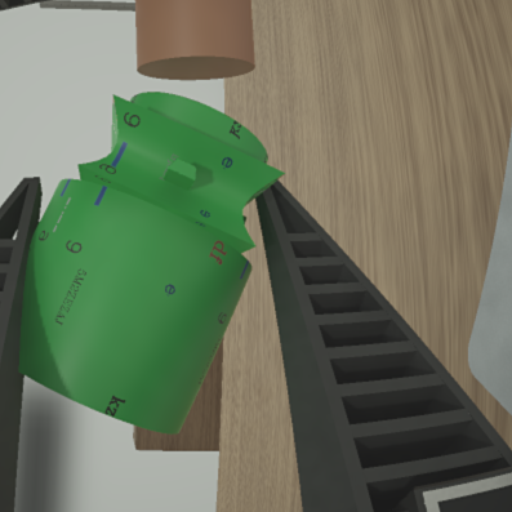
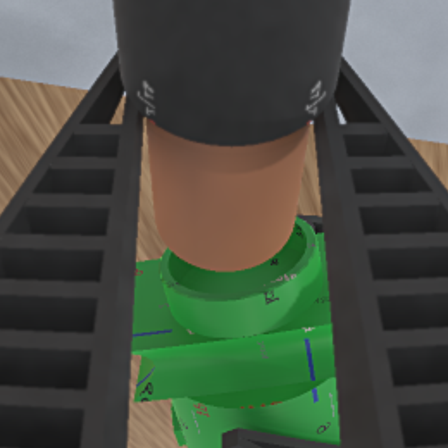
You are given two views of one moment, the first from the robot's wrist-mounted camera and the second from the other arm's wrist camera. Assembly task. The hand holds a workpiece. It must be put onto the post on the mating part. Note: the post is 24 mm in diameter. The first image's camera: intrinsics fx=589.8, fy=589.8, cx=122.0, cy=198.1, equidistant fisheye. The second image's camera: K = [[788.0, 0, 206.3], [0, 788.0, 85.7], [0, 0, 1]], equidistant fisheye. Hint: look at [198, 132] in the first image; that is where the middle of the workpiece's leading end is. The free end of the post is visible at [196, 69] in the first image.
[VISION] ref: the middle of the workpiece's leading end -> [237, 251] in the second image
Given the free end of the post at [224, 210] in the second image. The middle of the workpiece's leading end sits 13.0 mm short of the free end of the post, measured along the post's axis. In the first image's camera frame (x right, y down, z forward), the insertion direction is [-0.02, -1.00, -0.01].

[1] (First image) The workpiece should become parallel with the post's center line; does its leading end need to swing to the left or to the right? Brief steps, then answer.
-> Leading end at [198, 132]
50 mm back along its center line: [88, 369]
If it were straight, that would be at [200, 380]
The difference has a component of 105.3 px to the left
At about 5.17 px/mm, that's 105.3 / 5.17 = 20.4 mm
Its rear end leans asin(20.4 / 50) = 24° that way, so its leading end points to the right
Final answer: left
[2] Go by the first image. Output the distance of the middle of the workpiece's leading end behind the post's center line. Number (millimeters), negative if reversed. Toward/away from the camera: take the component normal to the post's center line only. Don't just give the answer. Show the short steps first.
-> The first image: leading end at [198, 132], post at [196, 69]
The second image: leading end at [237, 251], post at [224, 210]
Let g be the gap along the axis, d the offset away from the first image's camera, and s the offset to the right in the first image
s ≈ 0.1 mm
In the first image it looks 12.3 mm out along the axis: 0.98 g + 0.2 d = 12.3
In the second image it looks 2.5 mm across the axis (right is positive): -1.0 d + 0.07 s = 2.5
Solving: g = 13.1 mm, d = -2.5 mm
Final answer: -2.5
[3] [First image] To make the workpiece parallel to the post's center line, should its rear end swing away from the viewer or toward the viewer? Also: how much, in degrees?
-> 16° away
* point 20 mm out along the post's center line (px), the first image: [198, 167]
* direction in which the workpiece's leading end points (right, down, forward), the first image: [0.42, -0.89, 0.19]
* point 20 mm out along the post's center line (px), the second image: [223, 268]
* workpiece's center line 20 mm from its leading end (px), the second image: [256, 333]
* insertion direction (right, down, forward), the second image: [0.00, -0.68, -0.73]
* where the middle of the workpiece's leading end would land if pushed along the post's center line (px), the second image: [239, 211]
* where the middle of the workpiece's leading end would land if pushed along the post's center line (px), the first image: [196, 66]
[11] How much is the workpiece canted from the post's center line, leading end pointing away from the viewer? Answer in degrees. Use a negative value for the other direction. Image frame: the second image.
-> +26
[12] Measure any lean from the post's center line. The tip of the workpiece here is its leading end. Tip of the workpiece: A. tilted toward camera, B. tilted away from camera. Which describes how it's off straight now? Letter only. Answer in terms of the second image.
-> B
